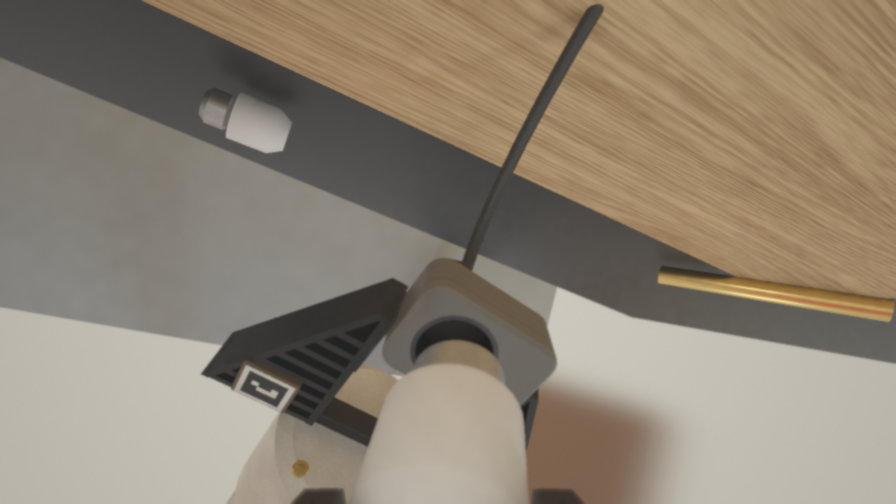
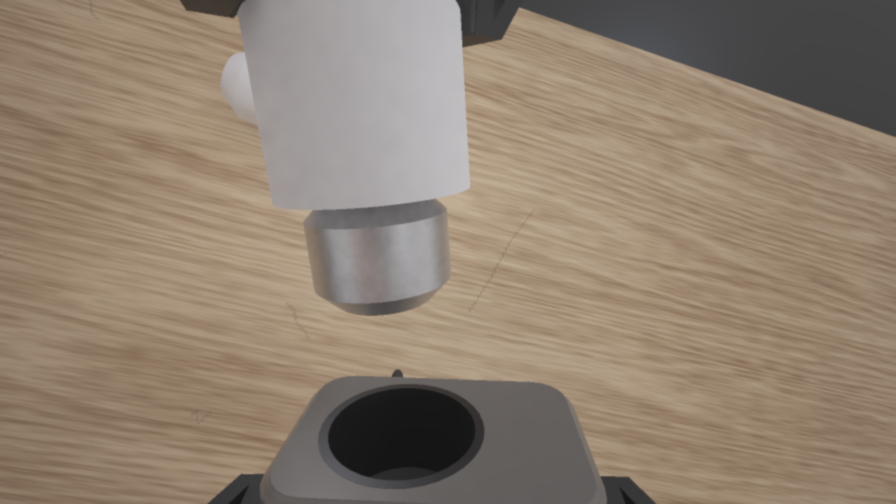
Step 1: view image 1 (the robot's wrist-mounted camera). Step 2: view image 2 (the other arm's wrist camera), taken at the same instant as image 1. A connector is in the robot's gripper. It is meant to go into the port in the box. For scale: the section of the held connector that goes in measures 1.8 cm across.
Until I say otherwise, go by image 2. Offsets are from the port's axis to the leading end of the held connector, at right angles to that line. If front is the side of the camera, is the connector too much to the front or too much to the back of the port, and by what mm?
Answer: Too much to the back, 7.1 mm.
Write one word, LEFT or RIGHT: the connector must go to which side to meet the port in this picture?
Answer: RIGHT
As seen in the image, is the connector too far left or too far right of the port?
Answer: Too far left
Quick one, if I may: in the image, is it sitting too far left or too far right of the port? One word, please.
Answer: left
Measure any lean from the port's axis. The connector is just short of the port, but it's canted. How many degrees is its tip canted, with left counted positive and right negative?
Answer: -5°
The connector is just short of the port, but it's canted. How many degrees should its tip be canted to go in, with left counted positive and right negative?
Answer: +5°
